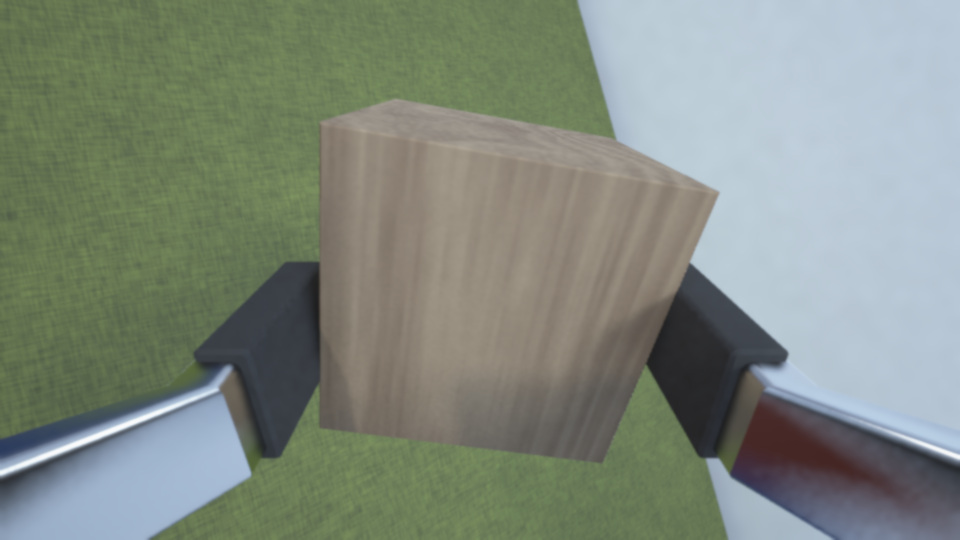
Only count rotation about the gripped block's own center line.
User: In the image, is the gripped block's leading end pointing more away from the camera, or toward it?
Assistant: away
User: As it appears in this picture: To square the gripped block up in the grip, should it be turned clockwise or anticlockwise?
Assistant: anticlockwise
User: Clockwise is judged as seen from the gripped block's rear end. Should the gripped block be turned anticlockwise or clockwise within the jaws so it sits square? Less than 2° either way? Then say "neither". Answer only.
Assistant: anticlockwise
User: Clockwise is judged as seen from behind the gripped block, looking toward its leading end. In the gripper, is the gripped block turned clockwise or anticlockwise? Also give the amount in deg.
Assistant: clockwise, 10°
